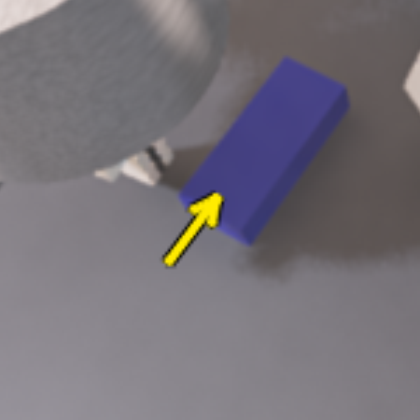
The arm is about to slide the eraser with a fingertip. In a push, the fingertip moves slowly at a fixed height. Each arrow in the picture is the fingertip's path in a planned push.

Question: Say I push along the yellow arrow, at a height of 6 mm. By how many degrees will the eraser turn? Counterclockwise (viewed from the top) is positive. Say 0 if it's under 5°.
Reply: 0
